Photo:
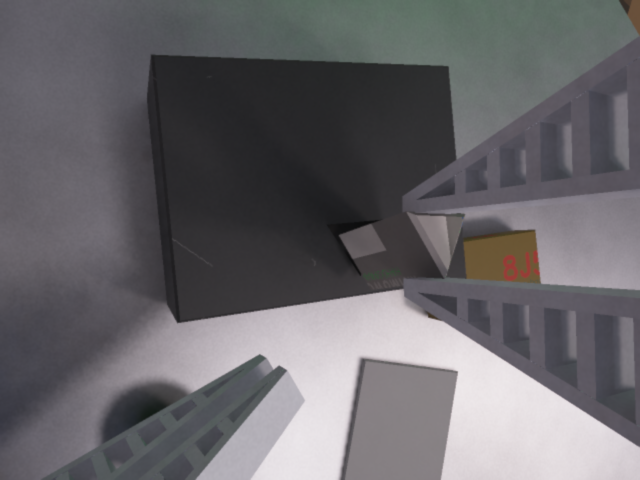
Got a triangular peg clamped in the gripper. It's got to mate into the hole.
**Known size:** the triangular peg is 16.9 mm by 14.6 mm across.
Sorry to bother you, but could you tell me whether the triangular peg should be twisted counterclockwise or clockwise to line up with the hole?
Counterclockwise
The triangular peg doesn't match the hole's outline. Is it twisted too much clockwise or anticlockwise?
clockwise
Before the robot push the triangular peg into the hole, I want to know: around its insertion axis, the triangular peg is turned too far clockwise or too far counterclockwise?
Too far clockwise
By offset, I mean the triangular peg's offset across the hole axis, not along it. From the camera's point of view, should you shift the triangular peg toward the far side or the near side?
The near side
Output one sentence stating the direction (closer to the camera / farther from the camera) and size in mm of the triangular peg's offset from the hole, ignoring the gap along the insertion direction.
The triangular peg is 1 mm farther from the camera.
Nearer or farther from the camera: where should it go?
nearer
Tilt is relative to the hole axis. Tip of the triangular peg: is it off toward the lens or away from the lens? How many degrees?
Toward the lens, 7°
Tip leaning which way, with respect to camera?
Toward the camera.
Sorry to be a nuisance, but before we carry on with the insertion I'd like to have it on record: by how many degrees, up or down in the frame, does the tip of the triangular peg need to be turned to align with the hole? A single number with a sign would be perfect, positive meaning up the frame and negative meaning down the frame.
+10°
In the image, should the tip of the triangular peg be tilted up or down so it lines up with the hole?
up
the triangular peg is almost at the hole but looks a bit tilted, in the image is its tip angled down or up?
its tip is angled down.
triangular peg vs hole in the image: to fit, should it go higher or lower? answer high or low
high
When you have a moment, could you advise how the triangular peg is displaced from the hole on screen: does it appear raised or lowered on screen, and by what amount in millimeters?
Lowered, 4 mm
